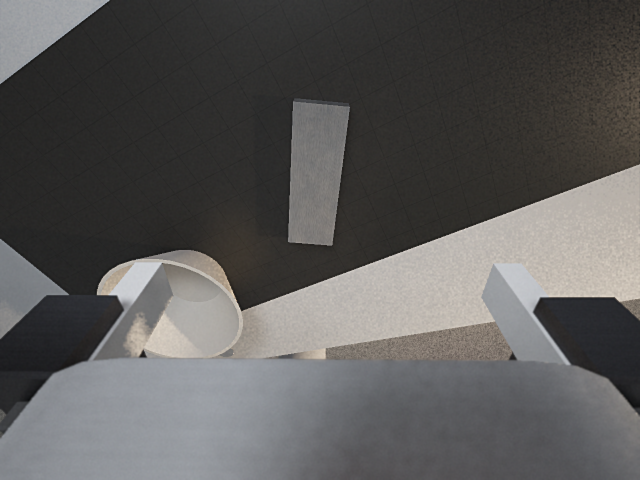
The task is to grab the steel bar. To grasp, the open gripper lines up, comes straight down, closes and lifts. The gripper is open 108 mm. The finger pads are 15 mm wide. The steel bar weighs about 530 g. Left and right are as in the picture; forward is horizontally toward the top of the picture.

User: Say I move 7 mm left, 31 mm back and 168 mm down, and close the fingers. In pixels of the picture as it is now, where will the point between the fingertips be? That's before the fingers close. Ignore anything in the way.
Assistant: (317, 176)

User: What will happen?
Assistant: It's held firmly, and lifts cleanly.
